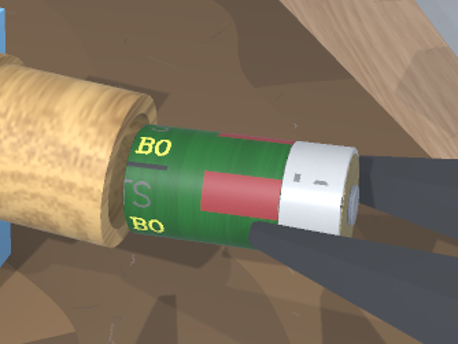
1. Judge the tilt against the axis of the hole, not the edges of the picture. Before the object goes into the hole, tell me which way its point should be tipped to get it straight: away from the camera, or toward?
Toward
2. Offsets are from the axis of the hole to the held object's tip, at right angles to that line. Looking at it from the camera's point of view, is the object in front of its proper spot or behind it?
behind
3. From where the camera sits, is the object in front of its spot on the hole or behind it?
behind
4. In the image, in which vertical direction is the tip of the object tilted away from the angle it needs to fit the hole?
Down
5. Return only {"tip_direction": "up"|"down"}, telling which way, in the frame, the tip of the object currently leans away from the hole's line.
{"tip_direction": "down"}
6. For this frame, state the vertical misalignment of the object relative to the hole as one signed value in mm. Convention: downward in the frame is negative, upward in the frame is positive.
-1.1 mm
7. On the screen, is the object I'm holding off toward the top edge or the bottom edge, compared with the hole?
bottom
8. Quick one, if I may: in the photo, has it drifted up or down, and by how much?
Down, 1.1 mm
